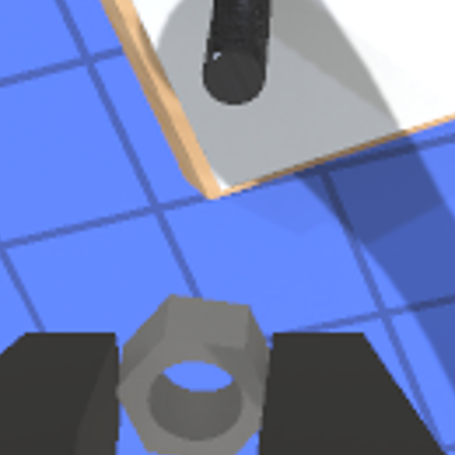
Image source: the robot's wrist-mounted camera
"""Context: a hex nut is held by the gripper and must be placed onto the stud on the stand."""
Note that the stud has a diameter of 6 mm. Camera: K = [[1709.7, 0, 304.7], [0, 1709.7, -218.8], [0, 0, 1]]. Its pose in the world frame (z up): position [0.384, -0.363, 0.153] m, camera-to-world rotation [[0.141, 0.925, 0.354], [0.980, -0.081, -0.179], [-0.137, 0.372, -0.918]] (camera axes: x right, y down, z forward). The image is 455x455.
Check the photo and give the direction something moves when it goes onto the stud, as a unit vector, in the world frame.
[0.03, -0.12, -0.99]

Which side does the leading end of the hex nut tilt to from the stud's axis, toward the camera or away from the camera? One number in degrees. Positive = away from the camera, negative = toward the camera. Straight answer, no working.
0.0

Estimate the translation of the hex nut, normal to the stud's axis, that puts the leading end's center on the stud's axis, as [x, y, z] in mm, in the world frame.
[0.1, 0.0, 0.0]

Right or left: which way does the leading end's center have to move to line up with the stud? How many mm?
0.0 mm
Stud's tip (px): (233, 79)
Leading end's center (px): (201, 353)
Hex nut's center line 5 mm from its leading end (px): (195, 400)
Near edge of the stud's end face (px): (236, 51)
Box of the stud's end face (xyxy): [202, 51, 264, 106]
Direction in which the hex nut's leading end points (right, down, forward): [0.02, -0.33, 0.94]
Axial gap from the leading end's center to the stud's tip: 39.3 mm
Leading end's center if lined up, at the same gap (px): (201, 353)
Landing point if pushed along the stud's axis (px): (233, 78)
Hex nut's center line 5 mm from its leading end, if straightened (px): (195, 400)
